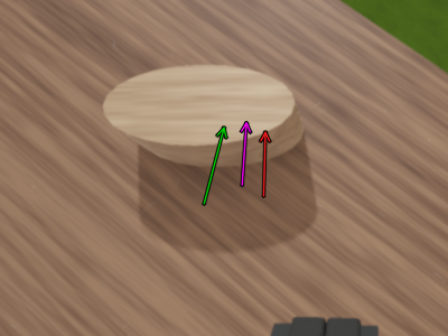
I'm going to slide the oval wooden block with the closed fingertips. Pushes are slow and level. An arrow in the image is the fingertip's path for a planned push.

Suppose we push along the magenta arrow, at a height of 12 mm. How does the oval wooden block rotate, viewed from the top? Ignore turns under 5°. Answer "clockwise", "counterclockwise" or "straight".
counterclockwise
